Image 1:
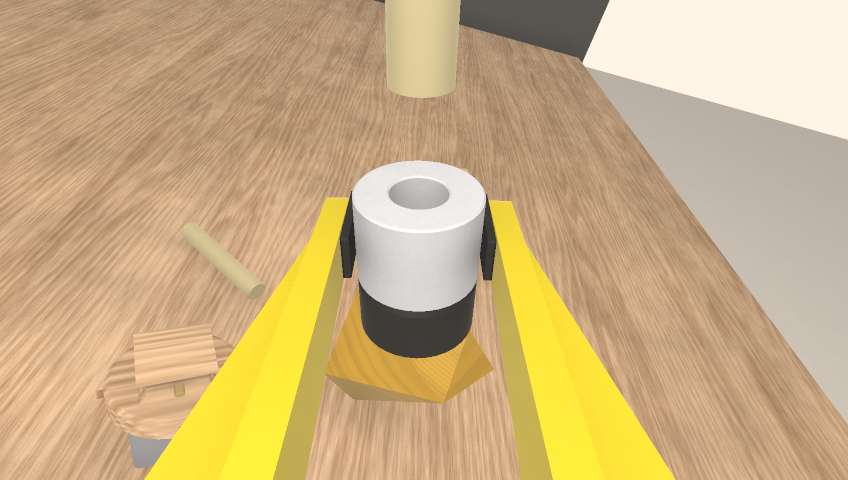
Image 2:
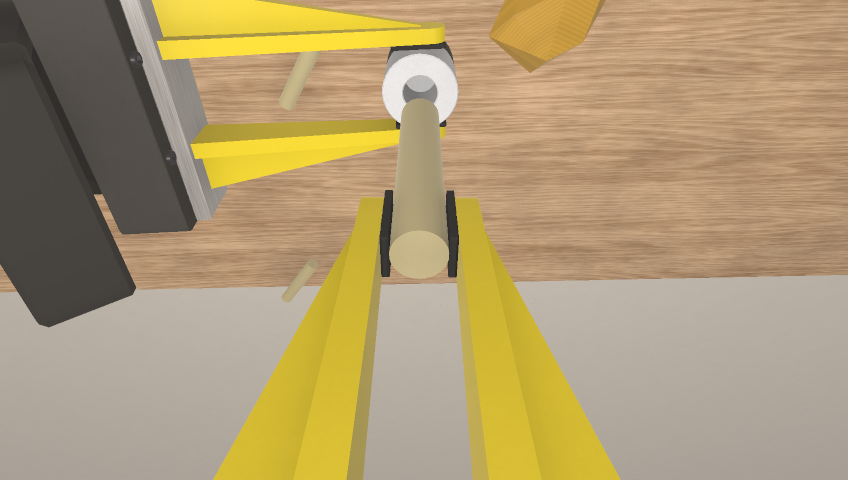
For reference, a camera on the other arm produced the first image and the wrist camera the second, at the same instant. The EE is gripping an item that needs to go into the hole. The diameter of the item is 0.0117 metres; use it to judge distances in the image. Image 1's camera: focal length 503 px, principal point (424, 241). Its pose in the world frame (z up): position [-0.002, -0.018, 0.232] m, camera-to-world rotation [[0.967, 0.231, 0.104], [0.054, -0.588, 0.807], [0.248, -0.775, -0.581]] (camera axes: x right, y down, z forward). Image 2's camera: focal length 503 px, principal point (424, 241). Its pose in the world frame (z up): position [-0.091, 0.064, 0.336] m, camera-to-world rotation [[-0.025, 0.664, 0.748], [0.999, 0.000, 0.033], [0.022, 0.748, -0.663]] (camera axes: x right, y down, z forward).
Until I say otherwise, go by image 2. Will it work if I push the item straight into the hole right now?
Yes. It's lined up and straight, so push it straight in.
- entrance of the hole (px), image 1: (419, 191)
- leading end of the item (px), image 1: (421, 84)
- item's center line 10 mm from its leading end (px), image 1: (422, 23)
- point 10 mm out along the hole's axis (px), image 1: (420, 145)
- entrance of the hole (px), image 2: (420, 93)
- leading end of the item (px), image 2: (420, 116)
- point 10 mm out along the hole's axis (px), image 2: (420, 103)
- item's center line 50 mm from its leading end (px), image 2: (419, 198)
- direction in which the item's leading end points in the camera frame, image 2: [0.00, -0.58, 0.82]
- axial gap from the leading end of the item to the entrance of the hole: 21 mm
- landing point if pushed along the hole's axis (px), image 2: (420, 93)
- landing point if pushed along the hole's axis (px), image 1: (419, 191)
